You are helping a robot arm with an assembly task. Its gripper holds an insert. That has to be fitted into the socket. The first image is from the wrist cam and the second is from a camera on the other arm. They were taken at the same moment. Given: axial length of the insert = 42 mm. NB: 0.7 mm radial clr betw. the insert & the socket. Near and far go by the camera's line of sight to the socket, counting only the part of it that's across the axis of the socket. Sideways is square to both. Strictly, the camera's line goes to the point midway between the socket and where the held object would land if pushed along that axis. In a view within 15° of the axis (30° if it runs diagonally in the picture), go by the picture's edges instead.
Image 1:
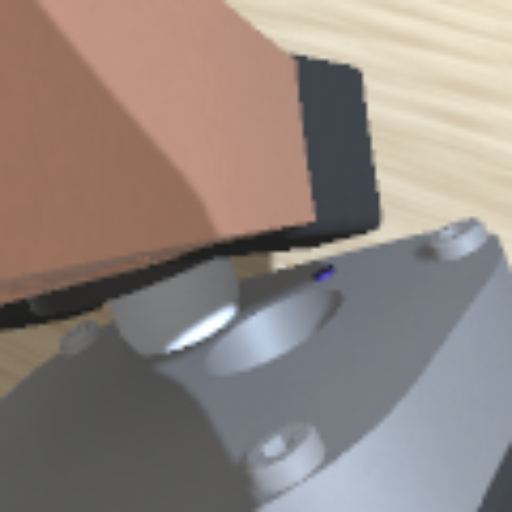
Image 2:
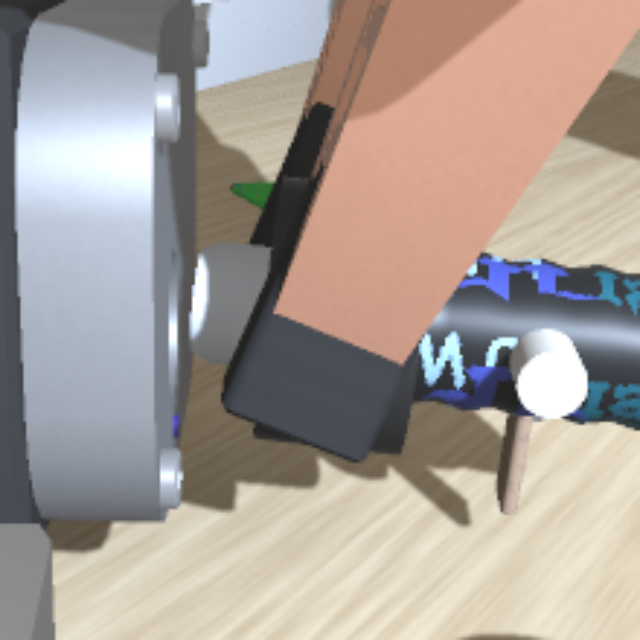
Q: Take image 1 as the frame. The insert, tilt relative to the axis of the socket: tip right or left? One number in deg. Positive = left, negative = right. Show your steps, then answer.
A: Tip at (186, 329)
10 mm back along its center line: (146, 205)
If it were straight, that would be at (134, 211)
The difference has a component of 12.9 px right
At about 12.57 px/mm, that's 12.9 / 12.57 = 1.0 mm
Its tail end leans asin(1.0 / 10) = 6° that way, so its tip points left
Final answer: +6
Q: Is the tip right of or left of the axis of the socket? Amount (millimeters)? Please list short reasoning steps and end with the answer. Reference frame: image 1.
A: Tip at (186, 329), socket at (272, 330)
Gap along the axis ≈ 1.5 mm
Pushed straight in, it lands at (194, 346)
Its miss has a component of 76.9 px left
Scale that way ≈ 12.52 px/mm
Offset = 76.9 / 12.52 = 6.1 mm
Final answer: 6.1 mm left
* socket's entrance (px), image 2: (173, 323)
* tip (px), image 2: (197, 300)
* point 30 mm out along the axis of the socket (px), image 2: (542, 329)
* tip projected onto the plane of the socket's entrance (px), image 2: (180, 300)
